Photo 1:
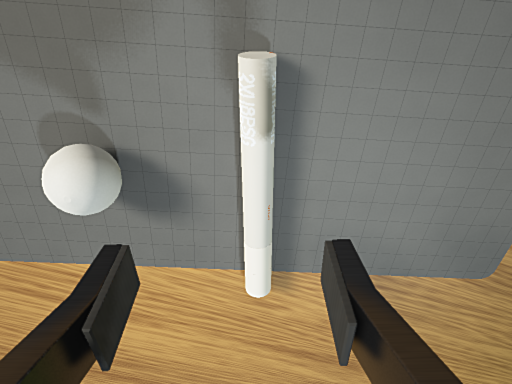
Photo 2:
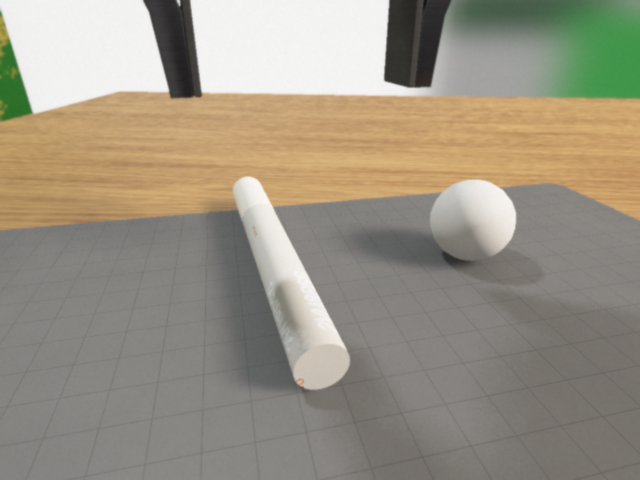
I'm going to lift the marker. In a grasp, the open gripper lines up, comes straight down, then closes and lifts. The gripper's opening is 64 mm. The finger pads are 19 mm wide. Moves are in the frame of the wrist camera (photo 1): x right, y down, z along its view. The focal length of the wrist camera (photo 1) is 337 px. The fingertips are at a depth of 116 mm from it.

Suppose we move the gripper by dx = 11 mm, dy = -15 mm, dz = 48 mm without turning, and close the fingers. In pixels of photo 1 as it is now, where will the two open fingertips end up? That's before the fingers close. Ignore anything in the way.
[193, 211] and [324, 208]

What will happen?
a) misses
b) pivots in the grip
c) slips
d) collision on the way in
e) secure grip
a
